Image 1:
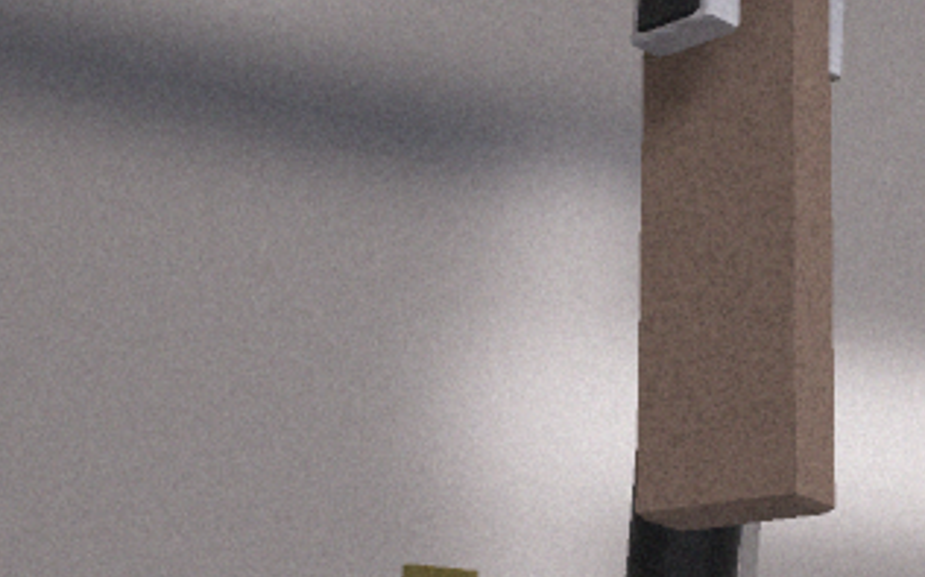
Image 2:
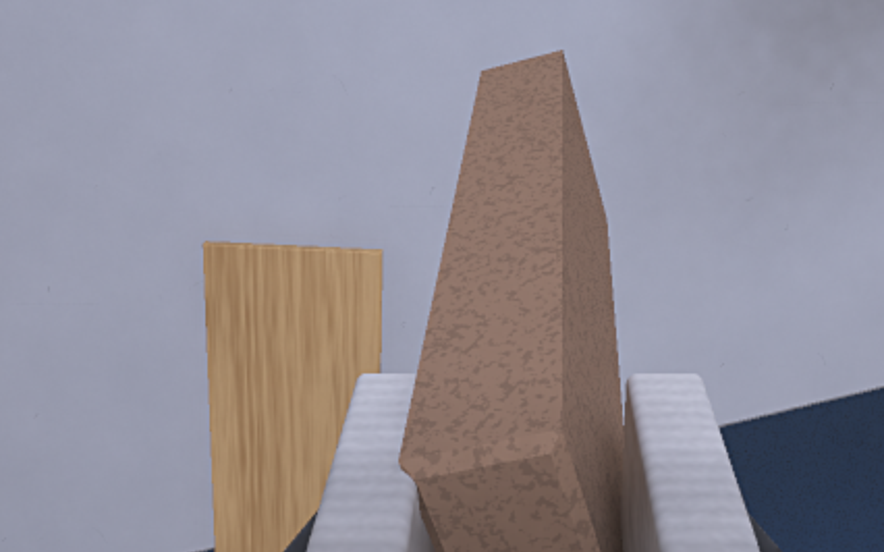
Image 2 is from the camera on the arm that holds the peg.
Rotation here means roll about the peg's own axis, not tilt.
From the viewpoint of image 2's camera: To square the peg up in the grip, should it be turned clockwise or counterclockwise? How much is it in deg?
15° clockwise

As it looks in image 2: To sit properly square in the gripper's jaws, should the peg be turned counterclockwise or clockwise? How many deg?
15° clockwise

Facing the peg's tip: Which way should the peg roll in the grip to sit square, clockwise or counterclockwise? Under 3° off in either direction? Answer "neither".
counterclockwise
